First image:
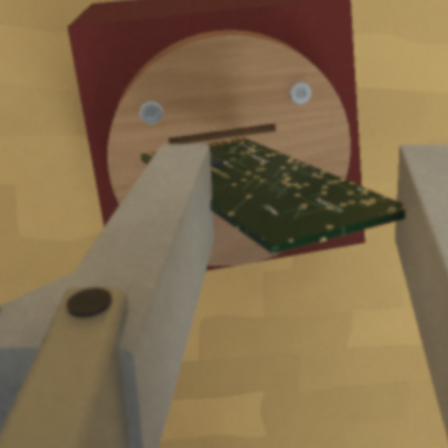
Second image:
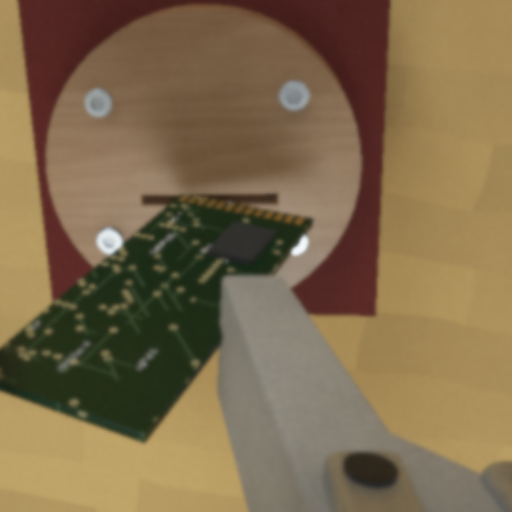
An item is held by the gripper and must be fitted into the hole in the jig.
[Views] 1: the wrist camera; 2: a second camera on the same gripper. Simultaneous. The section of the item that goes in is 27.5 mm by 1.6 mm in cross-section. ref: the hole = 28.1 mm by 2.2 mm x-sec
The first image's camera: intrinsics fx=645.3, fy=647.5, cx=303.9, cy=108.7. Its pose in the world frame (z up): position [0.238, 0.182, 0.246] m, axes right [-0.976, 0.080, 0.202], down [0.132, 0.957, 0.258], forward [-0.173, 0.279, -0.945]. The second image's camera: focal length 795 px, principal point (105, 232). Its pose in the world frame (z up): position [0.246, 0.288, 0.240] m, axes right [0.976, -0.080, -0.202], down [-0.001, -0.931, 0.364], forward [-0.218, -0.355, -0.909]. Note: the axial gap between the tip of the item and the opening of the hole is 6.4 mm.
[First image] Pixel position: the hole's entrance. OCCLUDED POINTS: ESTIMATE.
(222, 134)
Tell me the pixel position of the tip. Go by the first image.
(194, 148)
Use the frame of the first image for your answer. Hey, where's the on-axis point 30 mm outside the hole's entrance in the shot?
(234, 175)
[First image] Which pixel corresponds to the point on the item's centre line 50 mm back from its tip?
(291, 199)
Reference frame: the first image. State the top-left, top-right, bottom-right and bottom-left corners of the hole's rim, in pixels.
(168, 138), (275, 123), (275, 131), (169, 146)
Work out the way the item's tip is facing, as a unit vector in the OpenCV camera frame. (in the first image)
[-0.50, -0.14, 0.85]
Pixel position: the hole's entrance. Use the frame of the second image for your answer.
(208, 199)
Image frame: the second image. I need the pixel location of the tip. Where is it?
(245, 208)
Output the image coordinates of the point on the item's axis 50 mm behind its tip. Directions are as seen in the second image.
(121, 335)
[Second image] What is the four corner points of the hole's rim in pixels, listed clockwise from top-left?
(141, 195), (277, 194), (277, 204), (142, 205)
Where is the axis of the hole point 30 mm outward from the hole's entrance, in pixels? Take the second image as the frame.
(194, 256)
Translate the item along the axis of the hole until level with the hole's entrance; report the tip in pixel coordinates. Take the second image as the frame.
(246, 197)
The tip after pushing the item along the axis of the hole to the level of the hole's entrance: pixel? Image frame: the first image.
(193, 140)
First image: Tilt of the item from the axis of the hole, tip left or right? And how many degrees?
left, 19°
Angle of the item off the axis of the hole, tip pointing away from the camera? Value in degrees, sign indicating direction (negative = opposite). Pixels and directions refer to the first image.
2
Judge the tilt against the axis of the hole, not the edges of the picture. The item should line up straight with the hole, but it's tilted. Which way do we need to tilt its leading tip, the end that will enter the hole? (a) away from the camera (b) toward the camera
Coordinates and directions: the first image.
b
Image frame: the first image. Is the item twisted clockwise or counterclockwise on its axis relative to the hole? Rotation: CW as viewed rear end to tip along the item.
clockwise
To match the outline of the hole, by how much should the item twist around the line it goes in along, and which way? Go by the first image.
Anticlockwise, 4°.
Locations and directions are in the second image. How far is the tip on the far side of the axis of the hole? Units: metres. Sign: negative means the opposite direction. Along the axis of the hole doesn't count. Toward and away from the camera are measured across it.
-0.0020
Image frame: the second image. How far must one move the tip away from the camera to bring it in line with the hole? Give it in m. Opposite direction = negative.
0.0020
